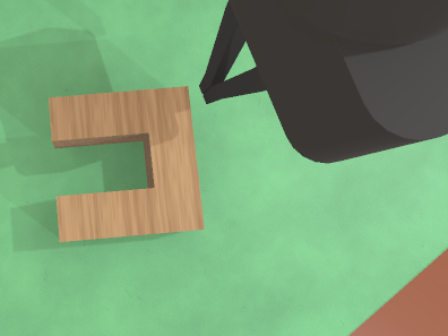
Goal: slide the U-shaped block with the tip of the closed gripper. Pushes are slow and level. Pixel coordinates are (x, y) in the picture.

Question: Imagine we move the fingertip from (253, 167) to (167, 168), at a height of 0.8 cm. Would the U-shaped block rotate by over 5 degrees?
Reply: No
